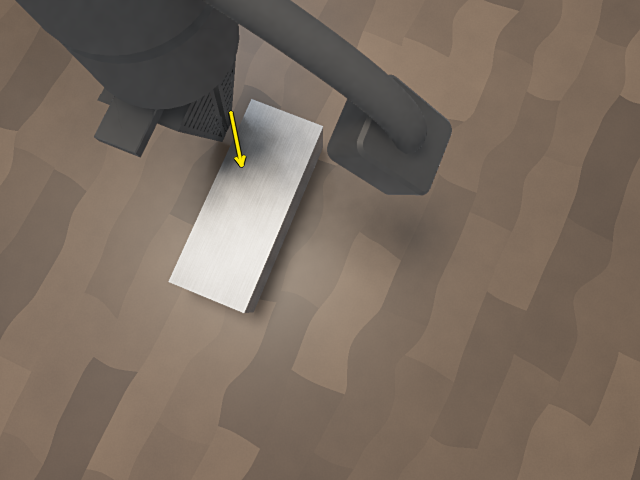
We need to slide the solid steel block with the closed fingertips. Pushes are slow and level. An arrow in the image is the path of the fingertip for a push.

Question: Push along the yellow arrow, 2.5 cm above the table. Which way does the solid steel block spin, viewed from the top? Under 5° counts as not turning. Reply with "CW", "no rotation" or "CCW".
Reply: CW
